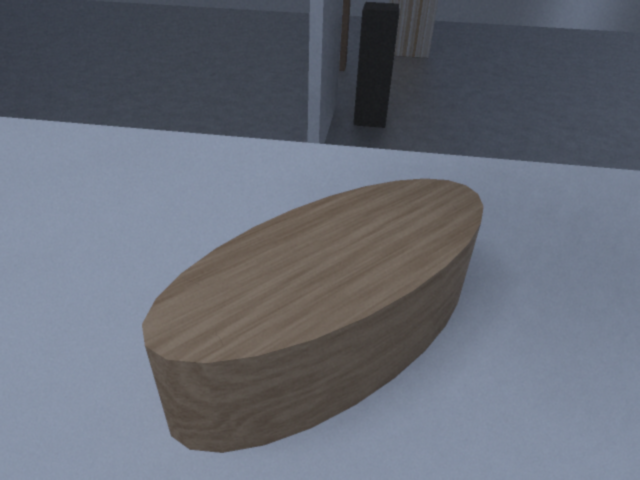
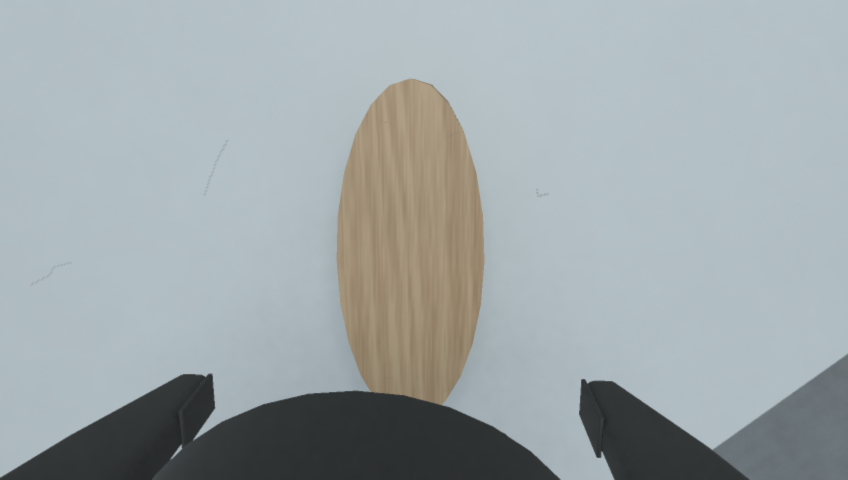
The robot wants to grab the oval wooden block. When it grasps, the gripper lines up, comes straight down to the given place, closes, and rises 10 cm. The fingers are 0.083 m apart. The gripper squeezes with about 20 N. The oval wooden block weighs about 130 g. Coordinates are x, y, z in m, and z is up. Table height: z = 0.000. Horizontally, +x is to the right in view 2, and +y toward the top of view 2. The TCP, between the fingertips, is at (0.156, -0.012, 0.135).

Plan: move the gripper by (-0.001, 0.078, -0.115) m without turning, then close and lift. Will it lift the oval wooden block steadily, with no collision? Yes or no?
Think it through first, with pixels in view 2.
Open fingertips: (302, 55) and (526, 55)
Their height above the table: 0.020 m
Way in: clear.
Between the pads: nothing. They close 0.004 m to the side of it.
Answer: No

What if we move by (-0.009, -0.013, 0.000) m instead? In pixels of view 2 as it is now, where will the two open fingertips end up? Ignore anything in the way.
(180, 442) and (537, 449)

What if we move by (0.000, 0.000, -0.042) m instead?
(263, 324) and (550, 328)
